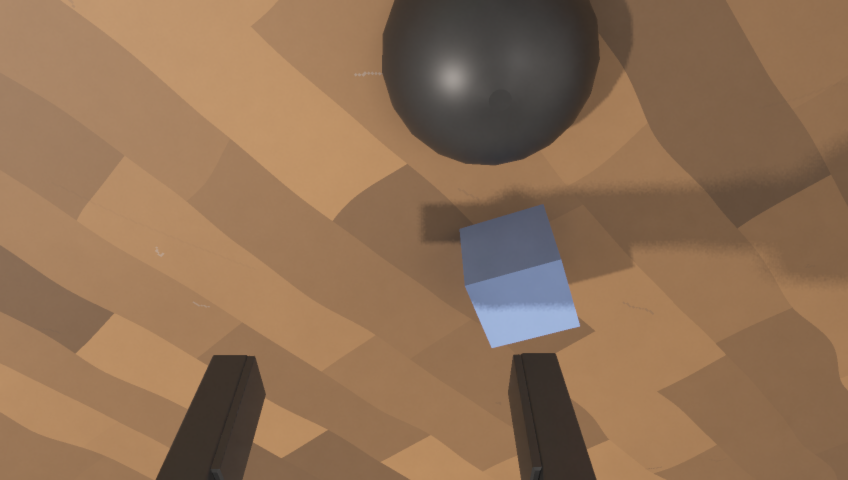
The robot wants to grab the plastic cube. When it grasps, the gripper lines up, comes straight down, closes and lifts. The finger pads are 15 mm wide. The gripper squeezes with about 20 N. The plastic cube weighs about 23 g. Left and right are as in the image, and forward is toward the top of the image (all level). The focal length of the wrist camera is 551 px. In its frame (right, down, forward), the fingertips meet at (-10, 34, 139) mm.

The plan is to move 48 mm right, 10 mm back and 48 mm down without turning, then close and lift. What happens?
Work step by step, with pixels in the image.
Open fingertips: (443, 279) and (632, 278)
Their height above the table: 16 mm
Way in: clear.
The fingers overlap it by 13 mm from their tips.
Width at the pads: 34 mm
Once gripped, the pads press on it about 5° from head-on.
Weight: about 23 g
Center of mass: (517, 275), 0 mm horizontally from the middle of where it's gripped
The pads can hold that.
Answer: It's held firmly, and lifts cleanly.

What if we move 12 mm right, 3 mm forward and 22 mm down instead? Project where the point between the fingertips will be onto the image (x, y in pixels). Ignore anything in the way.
(431, 303)
